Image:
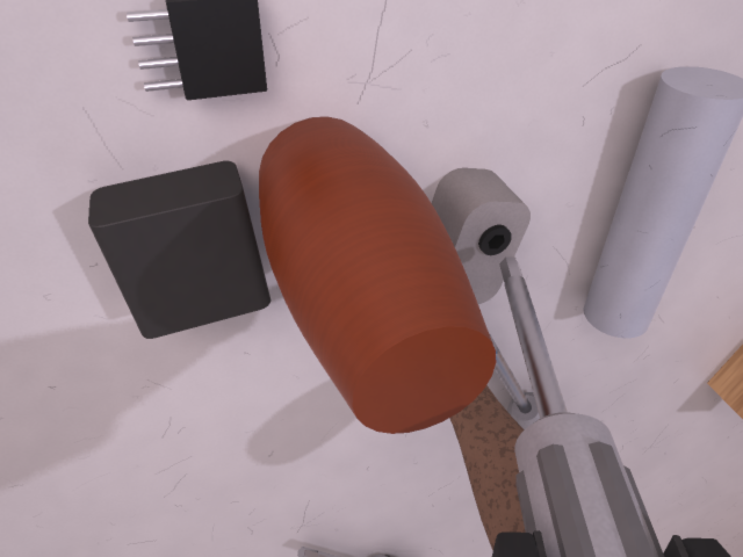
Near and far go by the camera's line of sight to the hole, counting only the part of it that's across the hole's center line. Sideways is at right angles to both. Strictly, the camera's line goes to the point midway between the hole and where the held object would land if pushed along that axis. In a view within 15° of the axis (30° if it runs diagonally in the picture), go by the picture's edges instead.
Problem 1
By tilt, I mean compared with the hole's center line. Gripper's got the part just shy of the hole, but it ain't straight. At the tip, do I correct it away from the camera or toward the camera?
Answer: Toward
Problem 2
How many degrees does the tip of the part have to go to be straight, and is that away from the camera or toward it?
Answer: 17°, toward the camera
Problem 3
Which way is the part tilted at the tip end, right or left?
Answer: Right
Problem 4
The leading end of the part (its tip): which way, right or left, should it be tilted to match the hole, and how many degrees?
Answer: Left, 12°
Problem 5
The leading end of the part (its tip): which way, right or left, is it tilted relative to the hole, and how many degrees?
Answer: Right, 12°
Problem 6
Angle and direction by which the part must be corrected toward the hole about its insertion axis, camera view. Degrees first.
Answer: 12° clockwise
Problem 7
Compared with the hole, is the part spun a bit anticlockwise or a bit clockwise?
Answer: anticlockwise
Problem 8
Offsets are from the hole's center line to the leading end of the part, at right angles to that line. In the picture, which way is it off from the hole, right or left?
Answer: left
